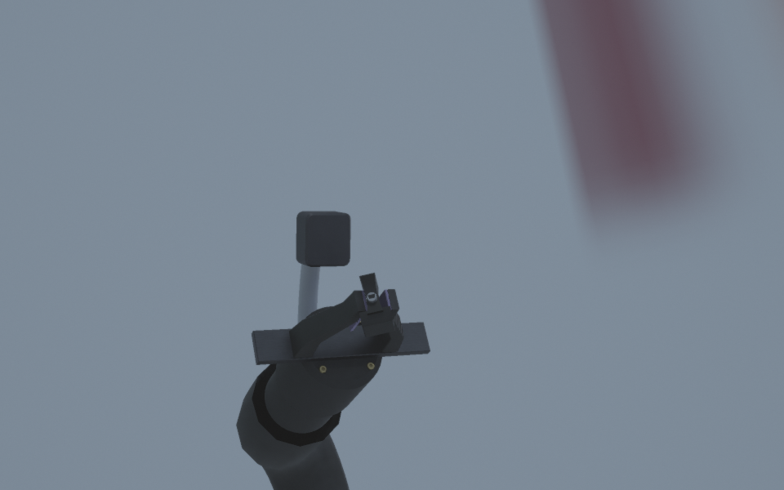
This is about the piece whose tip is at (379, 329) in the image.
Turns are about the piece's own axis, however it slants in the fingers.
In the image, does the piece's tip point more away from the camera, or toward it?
toward

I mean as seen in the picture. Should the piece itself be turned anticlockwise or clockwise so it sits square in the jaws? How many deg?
26 degrees clockwise
